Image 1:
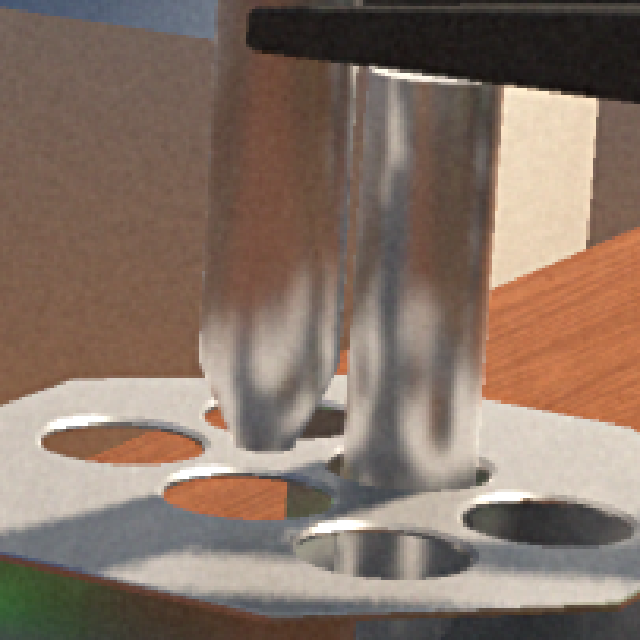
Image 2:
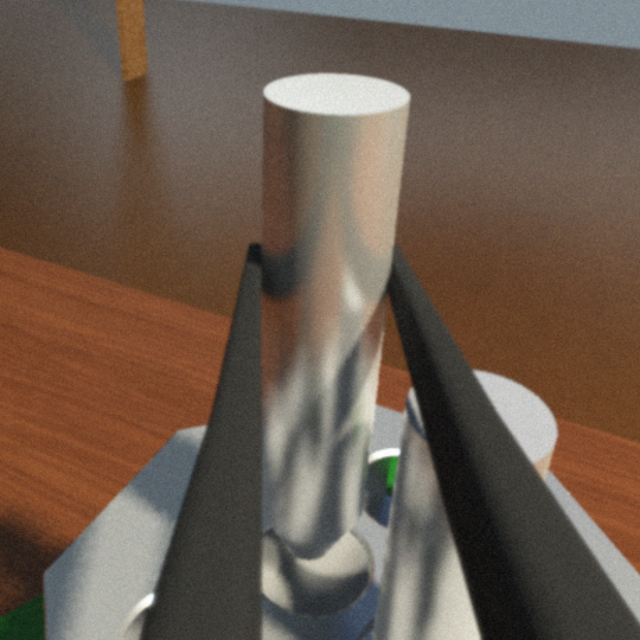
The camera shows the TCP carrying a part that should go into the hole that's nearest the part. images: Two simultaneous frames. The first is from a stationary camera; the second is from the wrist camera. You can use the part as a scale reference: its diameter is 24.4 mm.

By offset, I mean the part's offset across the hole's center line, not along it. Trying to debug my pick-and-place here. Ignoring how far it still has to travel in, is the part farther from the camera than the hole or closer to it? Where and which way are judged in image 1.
Closer
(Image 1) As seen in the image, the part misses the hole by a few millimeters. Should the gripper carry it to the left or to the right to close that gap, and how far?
To the left, 2.3 mm
